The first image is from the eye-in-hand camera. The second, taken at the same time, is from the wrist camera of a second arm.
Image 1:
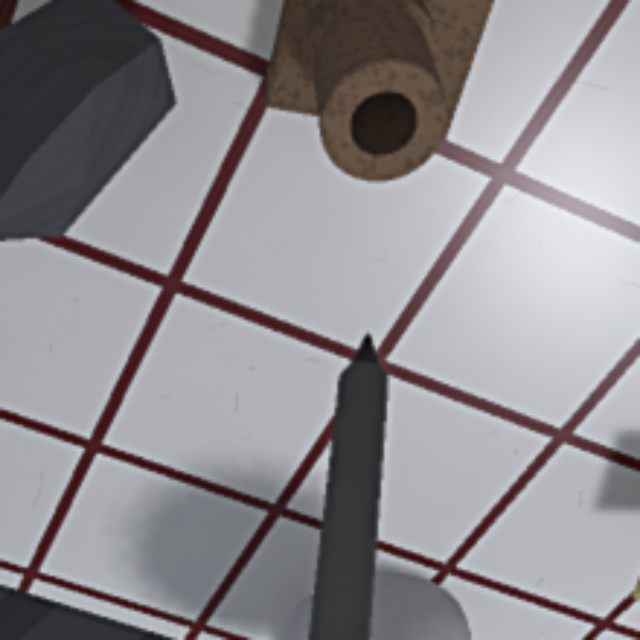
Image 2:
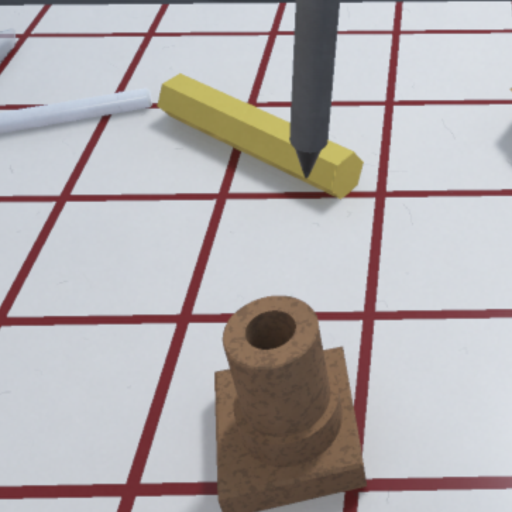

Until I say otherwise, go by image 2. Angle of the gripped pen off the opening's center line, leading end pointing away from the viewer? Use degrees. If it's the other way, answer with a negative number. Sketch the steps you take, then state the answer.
If it were straight, the gripped pen would be seen about 51° from end-on
It's seen about 45° from end-on
Its tail end leans 51 - 45 = 6° toward the viewer, so its leading end points away from the viewer
=> +6

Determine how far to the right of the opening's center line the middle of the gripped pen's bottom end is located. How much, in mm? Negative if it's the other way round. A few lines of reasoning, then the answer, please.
Leading end at (306, 176), opening at (270, 329)
Gap along the axis ≈ 45.0 mm
Pushed straight in, it lands at (330, 327)
Its miss has a component of 59.5 px to the right
Scale that way ≈ 4.51 px/mm
Offset = 59.5 / 4.51 = 13.2 mm
=> +13.2

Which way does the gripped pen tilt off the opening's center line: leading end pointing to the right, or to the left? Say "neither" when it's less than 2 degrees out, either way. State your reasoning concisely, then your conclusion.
Leading end at (306, 176)
30 mm back along its center line: (314, 52)
If it were straight, that would be at (285, 44)
The difference has a component of 26.7 px to the right
At about 5.88 px/mm, that's 26.7 / 5.88 = 4.5 mm
Its tail end leans asin(4.5 / 30) = 9° that way, so its leading end points to the left
=> Left
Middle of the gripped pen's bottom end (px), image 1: (368, 335)
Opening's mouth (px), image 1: (383, 124)
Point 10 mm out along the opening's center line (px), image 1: (389, 149)
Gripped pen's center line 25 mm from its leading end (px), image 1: (356, 458)
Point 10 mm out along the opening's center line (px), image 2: (263, 300)
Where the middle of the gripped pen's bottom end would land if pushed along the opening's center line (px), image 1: (347, 192)

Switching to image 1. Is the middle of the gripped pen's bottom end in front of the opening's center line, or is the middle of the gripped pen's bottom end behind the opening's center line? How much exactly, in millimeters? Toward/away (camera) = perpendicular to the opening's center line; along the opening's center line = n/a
Behind, 10.9 mm

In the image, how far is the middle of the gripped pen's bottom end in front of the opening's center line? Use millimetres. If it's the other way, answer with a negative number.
-10.9
